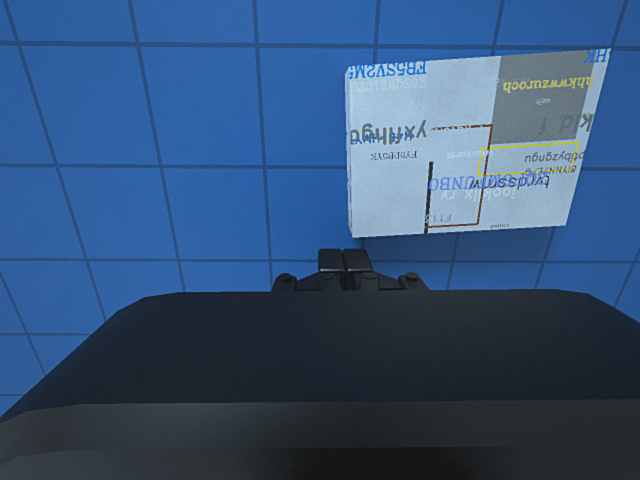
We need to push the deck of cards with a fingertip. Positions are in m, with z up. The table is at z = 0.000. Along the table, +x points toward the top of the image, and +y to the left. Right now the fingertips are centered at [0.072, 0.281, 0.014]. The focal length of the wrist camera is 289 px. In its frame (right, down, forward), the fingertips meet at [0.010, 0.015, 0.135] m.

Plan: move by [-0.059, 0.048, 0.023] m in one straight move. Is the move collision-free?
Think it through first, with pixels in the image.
Path of the gripper's tip: [341, 272] to [239, 407]
Height above the table: 0.014 m to 0.036 m
Nothing is in the way.
Answer: Yes

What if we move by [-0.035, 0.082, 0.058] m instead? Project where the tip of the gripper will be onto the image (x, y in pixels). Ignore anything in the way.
[96, 453]

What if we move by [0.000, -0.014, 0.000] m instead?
[371, 272]
